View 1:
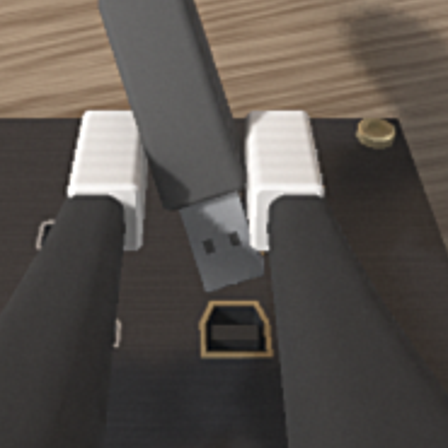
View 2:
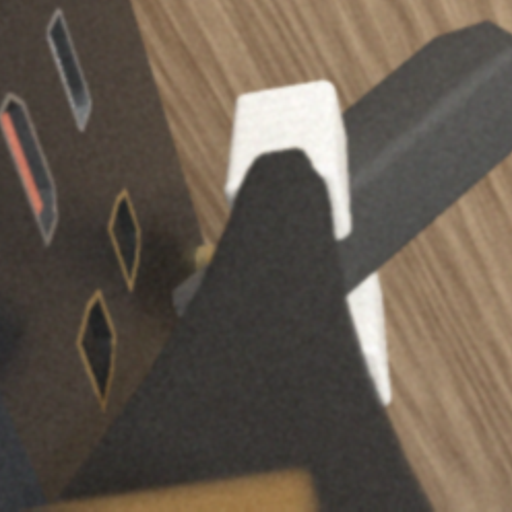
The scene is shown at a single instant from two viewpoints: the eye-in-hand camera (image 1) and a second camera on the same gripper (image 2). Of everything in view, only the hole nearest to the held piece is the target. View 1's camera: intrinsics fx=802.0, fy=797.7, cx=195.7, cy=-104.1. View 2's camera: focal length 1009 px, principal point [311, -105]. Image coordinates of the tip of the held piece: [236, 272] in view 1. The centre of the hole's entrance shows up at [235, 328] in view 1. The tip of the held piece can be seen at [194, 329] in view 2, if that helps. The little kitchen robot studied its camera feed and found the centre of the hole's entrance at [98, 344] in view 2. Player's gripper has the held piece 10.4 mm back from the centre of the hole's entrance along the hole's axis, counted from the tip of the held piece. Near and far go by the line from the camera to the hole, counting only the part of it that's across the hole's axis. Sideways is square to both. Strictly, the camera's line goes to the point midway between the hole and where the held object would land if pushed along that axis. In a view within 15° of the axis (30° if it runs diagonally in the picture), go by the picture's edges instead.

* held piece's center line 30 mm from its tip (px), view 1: [166, 60]
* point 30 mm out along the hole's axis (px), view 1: [239, 156]
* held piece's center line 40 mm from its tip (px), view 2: [478, 88]
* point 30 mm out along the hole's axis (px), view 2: [378, 300]
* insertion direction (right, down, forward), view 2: [-0.98, 0.18, 0.08]
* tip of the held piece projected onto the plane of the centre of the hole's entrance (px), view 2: [98, 343]
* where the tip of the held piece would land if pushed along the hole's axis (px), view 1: [234, 328]

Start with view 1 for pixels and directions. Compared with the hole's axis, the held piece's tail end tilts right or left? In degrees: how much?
left, 19.9°

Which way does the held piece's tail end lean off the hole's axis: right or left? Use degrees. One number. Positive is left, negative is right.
19.9

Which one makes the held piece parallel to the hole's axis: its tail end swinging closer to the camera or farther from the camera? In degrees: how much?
closer, 24.2°

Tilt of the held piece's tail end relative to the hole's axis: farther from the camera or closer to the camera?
farther

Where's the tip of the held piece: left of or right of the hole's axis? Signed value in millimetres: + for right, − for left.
0.0

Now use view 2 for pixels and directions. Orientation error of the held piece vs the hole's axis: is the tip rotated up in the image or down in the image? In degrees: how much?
down, 30.6°
